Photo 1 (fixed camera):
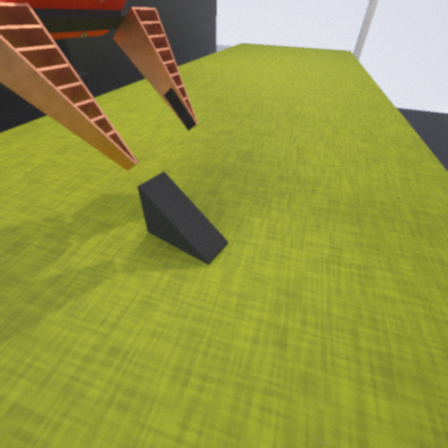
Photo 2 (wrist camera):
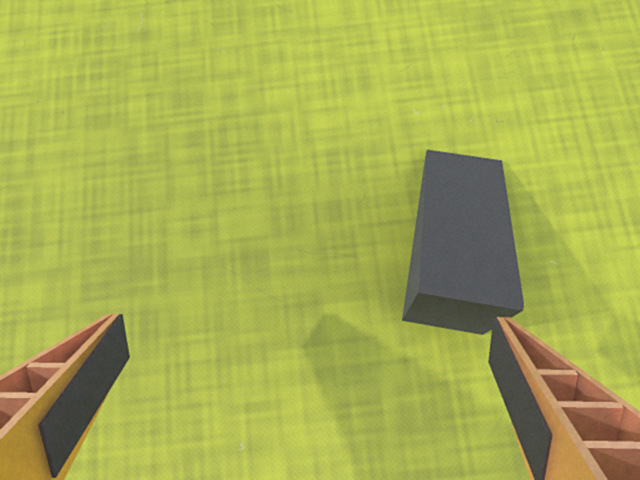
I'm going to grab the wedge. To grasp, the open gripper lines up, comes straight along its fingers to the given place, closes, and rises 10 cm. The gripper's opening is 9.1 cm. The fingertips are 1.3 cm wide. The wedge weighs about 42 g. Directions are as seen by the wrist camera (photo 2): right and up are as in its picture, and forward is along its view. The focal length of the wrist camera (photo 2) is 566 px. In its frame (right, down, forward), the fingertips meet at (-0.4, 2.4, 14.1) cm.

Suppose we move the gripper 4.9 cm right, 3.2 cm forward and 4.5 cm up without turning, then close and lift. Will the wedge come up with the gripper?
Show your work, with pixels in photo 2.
Open fingertips: (320, 172) and (620, 172)
Their height above the table: 3.7 cm
Way in: clear.
Between the pads: nothing. They close 0.8 cm to the side of it.
Answer: No.

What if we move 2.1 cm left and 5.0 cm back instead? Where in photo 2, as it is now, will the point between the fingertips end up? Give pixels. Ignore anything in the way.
(167, 391)

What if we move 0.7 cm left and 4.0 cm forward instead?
(287, 316)
